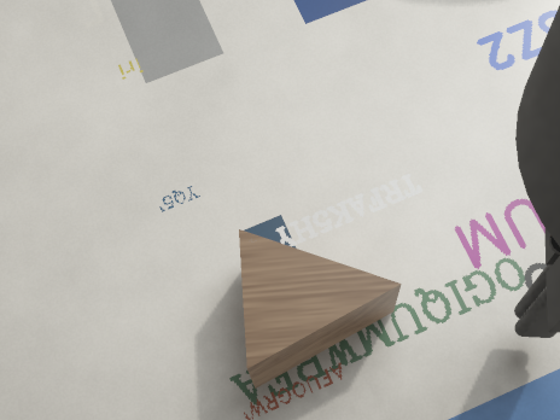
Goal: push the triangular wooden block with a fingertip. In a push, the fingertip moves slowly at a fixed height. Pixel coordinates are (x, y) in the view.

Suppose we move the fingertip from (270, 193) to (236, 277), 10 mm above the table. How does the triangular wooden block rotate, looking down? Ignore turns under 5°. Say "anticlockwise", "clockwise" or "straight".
anticlockwise
